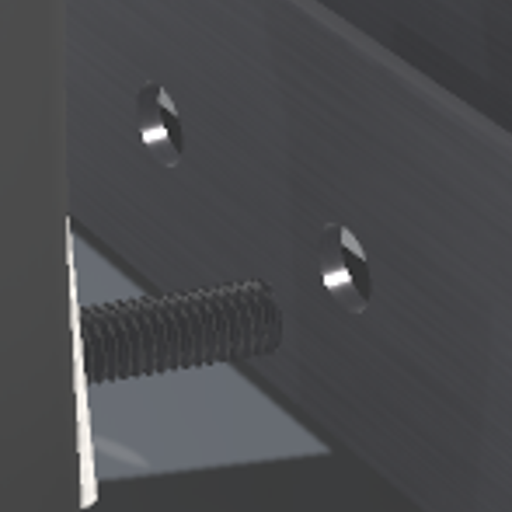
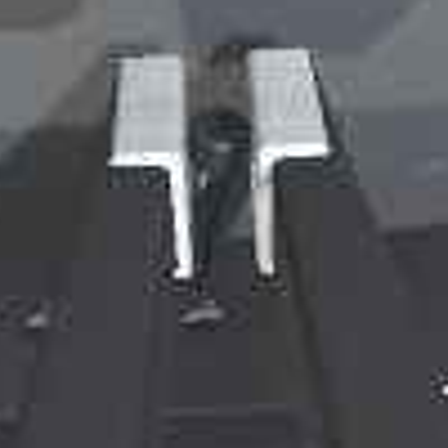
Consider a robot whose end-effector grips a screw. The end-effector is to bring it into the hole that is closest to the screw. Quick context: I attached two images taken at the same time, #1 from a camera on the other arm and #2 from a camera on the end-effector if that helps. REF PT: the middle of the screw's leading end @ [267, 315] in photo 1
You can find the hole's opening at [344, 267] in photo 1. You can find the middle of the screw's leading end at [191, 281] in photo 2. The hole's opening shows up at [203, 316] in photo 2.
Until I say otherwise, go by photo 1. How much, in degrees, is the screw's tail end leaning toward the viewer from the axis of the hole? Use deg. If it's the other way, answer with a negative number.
-7

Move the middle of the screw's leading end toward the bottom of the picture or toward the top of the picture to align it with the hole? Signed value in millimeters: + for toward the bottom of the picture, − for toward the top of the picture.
-2

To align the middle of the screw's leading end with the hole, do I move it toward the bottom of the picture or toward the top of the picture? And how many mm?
up, 2 mm

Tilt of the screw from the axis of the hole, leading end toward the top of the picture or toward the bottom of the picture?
down
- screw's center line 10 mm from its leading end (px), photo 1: [141, 336]
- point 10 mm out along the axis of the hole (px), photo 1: [233, 304]
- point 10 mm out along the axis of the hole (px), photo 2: [200, 276]
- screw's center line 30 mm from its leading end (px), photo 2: [218, 144]
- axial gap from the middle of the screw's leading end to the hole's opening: 8 mm
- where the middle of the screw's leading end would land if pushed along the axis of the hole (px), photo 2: [194, 313]
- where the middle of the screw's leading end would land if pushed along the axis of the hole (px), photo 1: [355, 286]

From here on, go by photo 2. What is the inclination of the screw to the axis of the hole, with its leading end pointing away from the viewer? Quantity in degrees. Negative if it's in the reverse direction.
3
